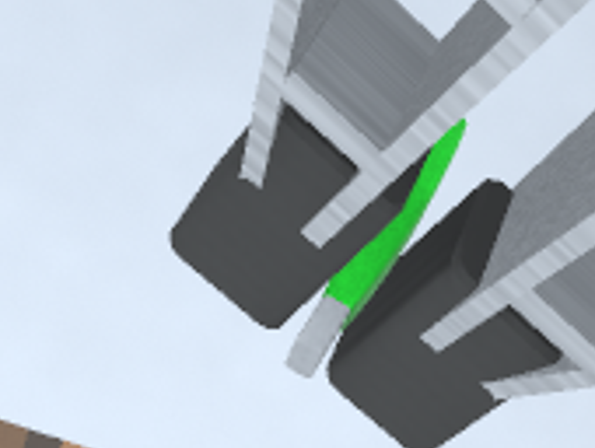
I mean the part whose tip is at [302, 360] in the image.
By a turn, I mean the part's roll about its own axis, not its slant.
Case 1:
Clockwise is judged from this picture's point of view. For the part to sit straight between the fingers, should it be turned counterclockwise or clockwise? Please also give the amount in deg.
18 deg clockwise
